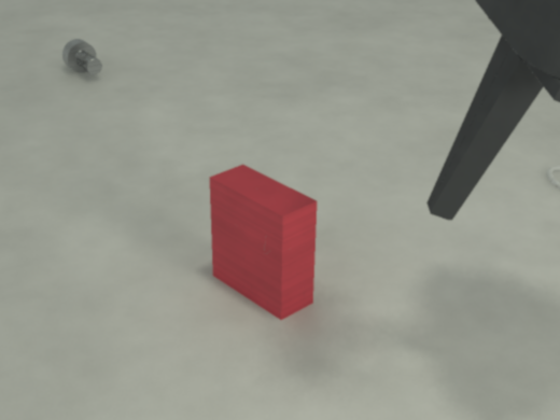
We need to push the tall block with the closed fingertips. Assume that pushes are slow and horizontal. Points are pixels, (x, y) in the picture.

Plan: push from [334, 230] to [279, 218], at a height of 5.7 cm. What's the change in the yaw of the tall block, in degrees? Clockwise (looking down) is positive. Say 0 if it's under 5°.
10
